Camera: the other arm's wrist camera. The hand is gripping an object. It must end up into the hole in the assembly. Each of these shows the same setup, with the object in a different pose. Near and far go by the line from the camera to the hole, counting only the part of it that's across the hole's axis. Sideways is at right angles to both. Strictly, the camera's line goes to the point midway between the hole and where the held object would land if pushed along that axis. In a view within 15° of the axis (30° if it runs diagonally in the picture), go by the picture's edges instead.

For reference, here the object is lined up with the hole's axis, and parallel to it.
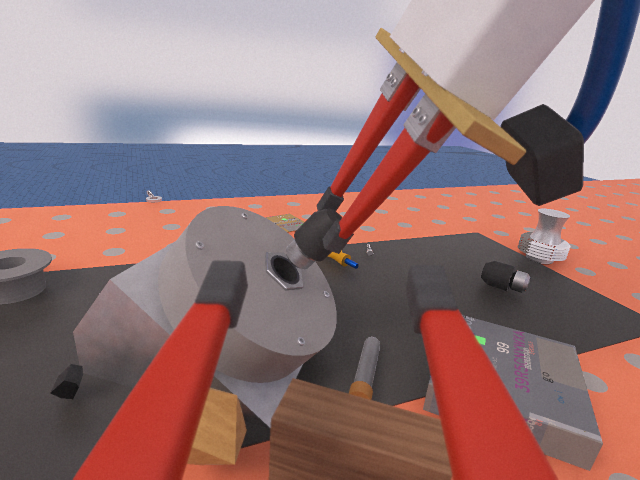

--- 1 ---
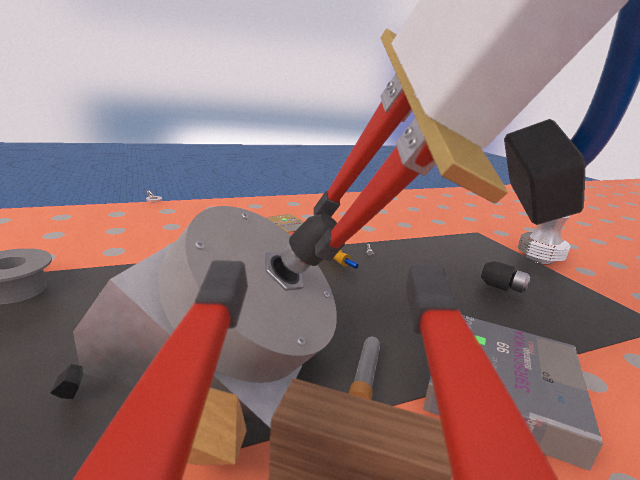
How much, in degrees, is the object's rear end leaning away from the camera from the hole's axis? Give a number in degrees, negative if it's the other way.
0
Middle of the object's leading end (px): (290, 264)
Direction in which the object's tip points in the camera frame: [-0.64, 0.63, 0.44]

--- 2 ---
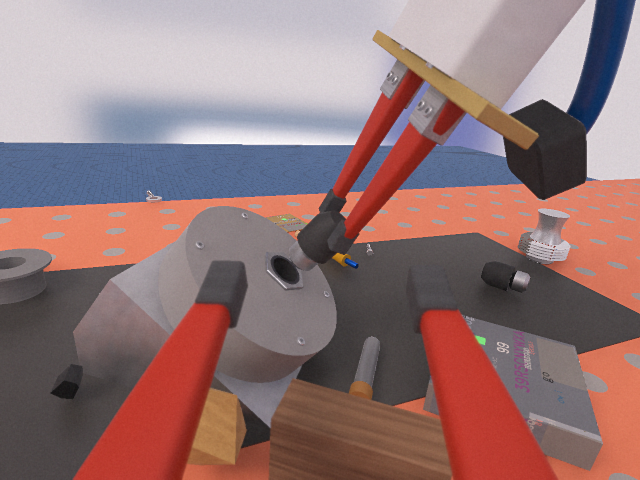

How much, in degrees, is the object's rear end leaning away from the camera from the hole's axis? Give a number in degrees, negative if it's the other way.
-2
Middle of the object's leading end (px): (298, 261)
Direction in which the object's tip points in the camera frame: [-0.65, 0.60, 0.47]

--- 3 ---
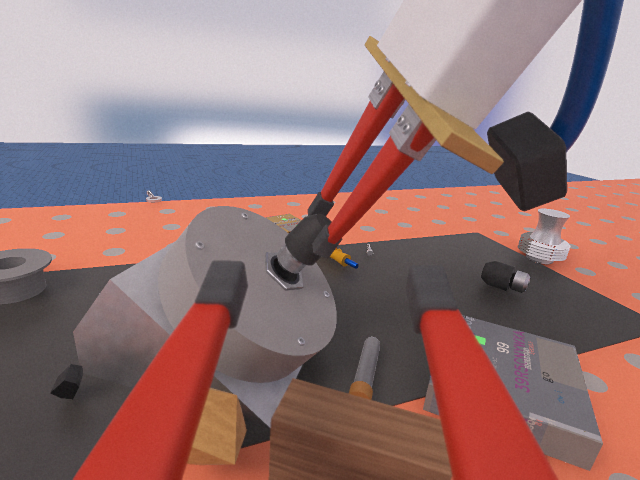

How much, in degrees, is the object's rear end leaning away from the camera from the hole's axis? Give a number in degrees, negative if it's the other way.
1
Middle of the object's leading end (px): (286, 264)
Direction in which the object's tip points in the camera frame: [-0.64, 0.64, 0.42]

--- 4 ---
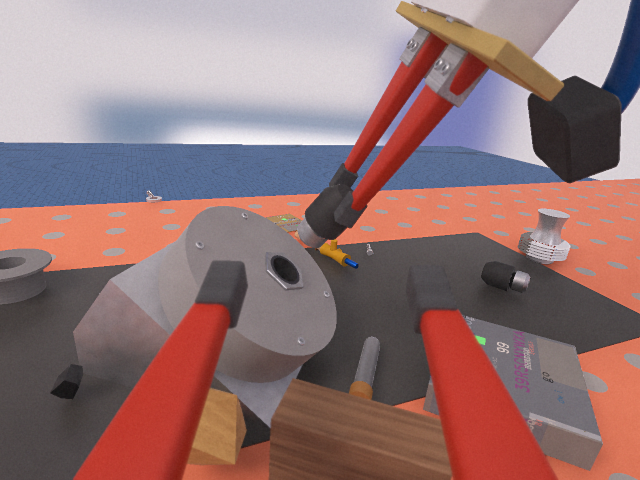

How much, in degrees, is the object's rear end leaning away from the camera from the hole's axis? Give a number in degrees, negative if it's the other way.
-7
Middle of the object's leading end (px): (307, 238)
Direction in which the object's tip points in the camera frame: [-0.59, 0.59, 0.55]

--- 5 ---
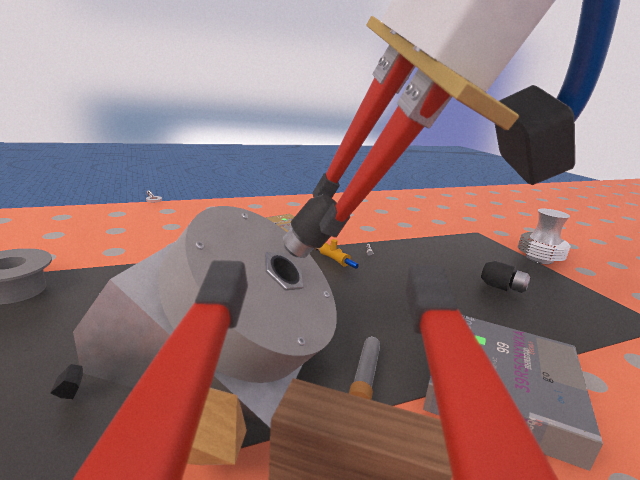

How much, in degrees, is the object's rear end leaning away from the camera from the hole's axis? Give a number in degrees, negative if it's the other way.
5
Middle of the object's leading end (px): (292, 249)
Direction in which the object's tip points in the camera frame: [-0.63, 0.69, 0.35]
